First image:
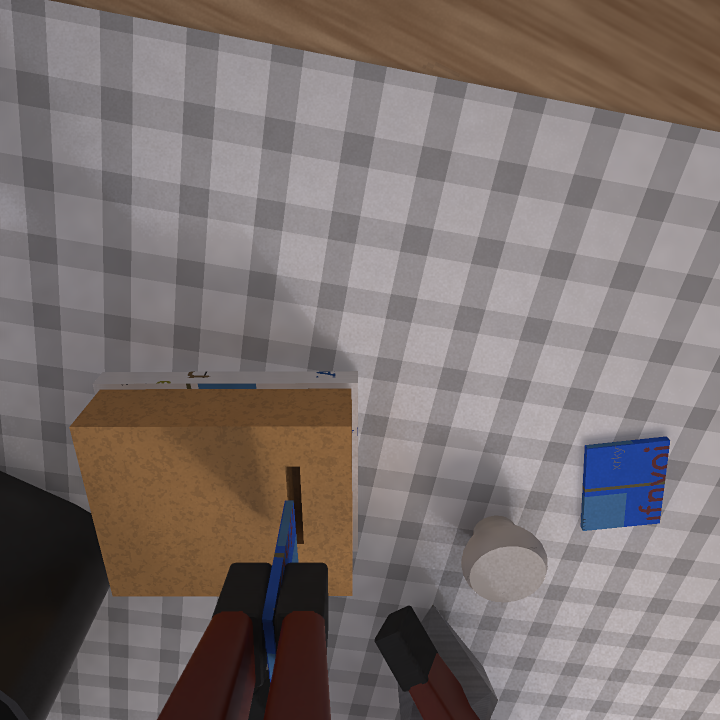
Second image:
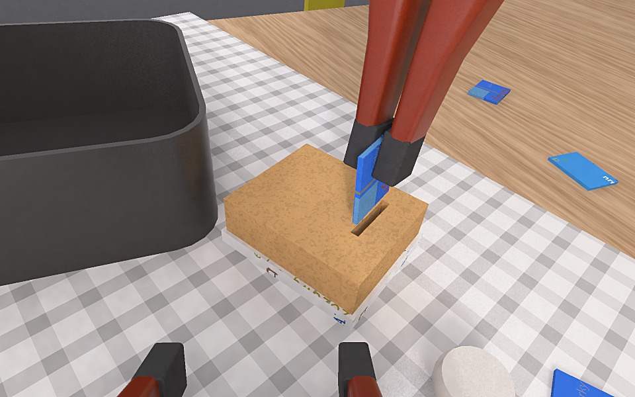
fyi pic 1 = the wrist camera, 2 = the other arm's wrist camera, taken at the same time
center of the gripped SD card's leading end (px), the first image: [292, 535]
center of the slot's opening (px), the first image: [294, 506]
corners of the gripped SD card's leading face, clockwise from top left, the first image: [284, 499], [293, 500], [299, 568], [291, 567]
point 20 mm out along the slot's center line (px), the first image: [286, 565]
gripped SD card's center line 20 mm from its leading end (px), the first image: [280, 605]
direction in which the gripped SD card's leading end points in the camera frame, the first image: [0.04, -0.51, 0.86]
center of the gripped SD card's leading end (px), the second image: [371, 206]
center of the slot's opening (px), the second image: [371, 217]
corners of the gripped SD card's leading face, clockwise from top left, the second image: [384, 188], [388, 190], [356, 225], [352, 222]
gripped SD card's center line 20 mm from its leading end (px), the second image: [376, 167]
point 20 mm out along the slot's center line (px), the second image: [379, 179]
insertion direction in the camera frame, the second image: [-0.07, 0.74, 0.67]
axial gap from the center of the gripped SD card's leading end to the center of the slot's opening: 7.9 mm
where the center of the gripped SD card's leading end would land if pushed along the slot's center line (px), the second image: [367, 220]
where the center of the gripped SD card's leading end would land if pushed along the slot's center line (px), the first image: [295, 513]
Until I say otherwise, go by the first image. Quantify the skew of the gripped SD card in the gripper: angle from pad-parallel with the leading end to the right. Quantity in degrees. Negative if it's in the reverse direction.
2
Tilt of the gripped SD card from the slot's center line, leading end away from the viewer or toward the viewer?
toward
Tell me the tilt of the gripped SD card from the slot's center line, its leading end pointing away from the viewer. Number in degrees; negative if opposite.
-5
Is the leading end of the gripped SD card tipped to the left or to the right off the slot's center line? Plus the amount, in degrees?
1° right
